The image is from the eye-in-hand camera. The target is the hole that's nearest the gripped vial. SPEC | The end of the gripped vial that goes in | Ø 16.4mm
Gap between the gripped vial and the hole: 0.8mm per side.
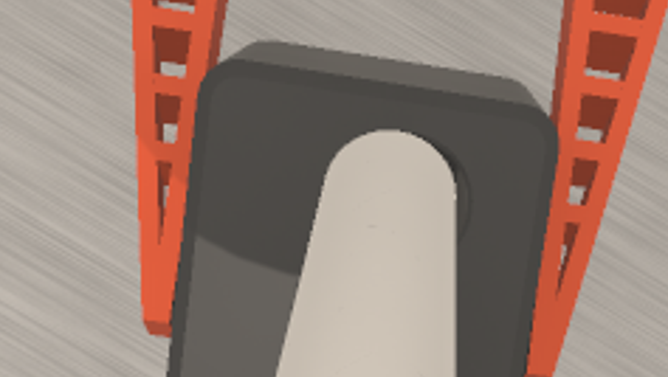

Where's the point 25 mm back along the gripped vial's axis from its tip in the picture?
[382, 254]
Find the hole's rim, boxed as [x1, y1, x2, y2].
[336, 136, 468, 266]
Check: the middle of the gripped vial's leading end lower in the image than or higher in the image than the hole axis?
Higher
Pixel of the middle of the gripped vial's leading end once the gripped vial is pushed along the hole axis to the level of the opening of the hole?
[392, 170]
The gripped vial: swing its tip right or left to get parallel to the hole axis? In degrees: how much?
1° left
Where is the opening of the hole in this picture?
[402, 202]
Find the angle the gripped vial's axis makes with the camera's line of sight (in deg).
16
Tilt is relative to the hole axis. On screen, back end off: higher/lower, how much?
Lower, 8°
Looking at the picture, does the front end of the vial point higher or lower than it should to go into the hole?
higher
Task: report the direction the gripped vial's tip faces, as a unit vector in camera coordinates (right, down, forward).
[-0.04, -0.41, 0.91]
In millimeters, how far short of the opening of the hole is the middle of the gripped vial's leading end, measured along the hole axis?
Hard to tell when looking along the axis: about 10 to 37 mm. A side view would settle it.
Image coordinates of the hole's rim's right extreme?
[468, 201]
